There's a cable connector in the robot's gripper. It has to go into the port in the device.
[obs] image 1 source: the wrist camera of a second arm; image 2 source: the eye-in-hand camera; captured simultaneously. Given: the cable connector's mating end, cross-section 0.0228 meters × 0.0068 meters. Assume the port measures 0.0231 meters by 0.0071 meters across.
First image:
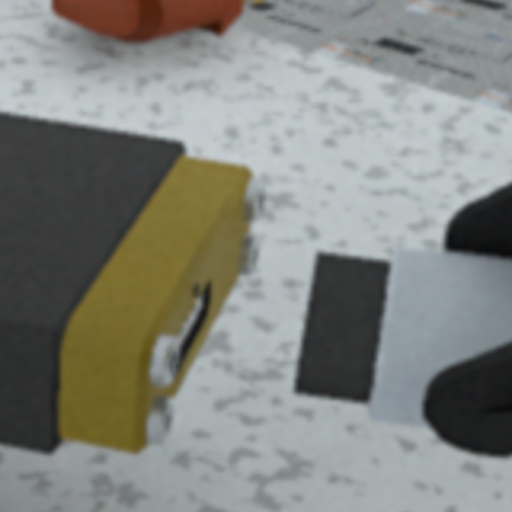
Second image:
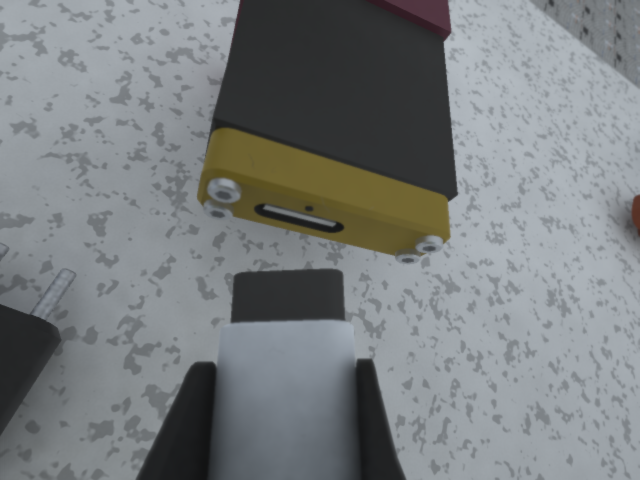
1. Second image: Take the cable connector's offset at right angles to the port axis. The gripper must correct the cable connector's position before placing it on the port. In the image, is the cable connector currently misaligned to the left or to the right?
To the left
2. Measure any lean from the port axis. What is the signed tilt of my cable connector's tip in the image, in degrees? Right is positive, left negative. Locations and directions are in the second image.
-6°
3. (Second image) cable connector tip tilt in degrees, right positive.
-6
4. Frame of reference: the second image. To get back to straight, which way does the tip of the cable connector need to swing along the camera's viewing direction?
Away from the camera
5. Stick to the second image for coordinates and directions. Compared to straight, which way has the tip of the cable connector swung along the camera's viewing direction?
Toward the camera
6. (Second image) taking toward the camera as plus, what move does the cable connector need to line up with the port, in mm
-6.9 mm
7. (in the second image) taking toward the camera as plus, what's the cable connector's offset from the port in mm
+6.9 mm
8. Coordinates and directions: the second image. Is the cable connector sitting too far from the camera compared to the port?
No
